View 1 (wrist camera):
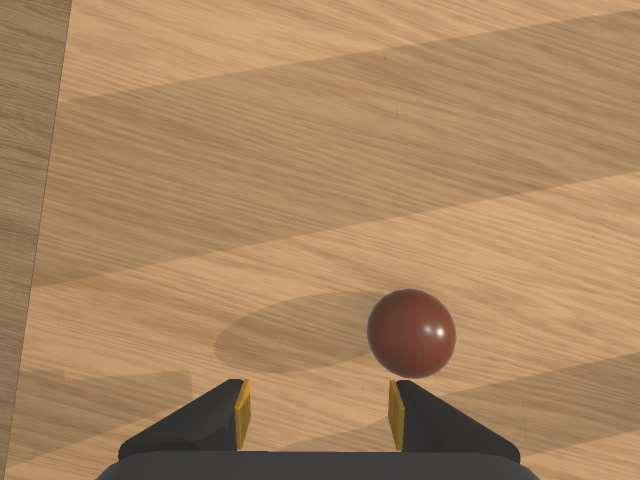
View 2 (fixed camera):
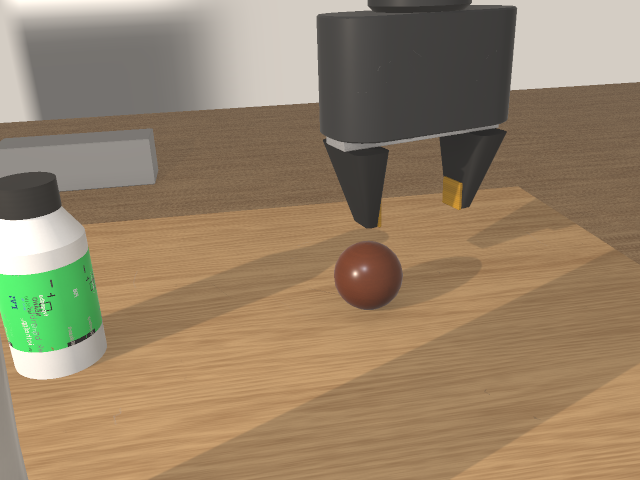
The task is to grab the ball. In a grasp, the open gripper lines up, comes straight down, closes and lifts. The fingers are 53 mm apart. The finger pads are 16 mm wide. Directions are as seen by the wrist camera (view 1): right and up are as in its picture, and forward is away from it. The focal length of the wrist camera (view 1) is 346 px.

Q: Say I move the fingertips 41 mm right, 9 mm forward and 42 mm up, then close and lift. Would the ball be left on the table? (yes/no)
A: yes
